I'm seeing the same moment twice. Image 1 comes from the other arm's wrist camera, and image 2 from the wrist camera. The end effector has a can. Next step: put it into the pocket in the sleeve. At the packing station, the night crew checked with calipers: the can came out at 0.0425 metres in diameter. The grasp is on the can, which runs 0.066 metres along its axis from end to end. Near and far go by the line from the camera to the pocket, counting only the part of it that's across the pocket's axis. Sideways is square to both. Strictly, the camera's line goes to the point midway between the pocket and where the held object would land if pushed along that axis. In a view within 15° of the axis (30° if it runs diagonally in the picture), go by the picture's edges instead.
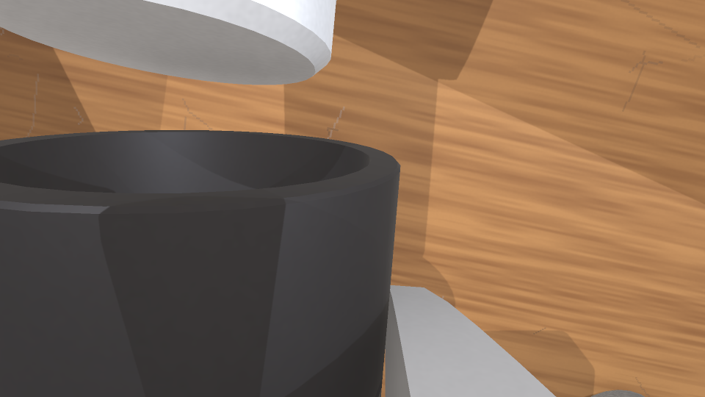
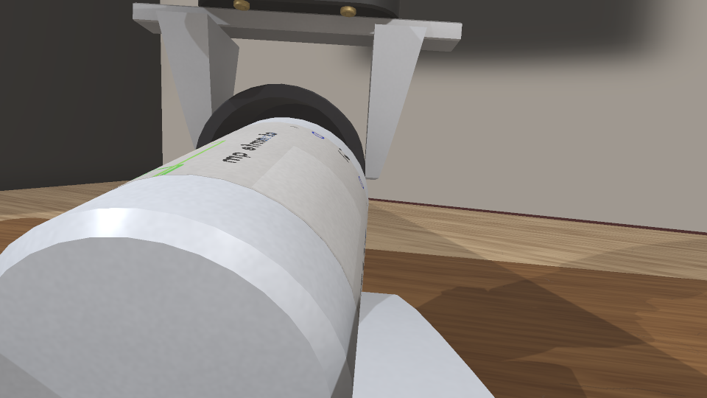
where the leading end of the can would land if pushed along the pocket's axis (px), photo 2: [296, 189]
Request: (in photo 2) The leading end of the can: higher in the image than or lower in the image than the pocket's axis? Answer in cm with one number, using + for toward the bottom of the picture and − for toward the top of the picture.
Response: 0.50
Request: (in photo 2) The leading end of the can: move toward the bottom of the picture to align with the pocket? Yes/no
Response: no
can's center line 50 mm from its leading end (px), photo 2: [212, 311]
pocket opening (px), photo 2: [279, 172]
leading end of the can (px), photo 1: [171, 52]
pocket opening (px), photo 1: [201, 150]
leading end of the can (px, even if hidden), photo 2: [289, 196]
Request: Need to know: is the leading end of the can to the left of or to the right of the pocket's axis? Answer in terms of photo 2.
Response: right
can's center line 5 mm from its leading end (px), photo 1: [173, 14]
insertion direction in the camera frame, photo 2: [0.02, -0.16, 0.99]
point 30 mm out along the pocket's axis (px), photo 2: [250, 187]
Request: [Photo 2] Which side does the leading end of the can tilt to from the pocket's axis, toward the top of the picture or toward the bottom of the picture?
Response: up
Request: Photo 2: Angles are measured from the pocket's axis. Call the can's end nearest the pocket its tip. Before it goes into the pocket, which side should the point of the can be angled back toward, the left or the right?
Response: It should be angled back toward the left.
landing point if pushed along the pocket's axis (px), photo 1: [177, 143]
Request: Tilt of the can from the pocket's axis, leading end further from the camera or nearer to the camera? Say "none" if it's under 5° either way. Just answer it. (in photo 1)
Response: nearer
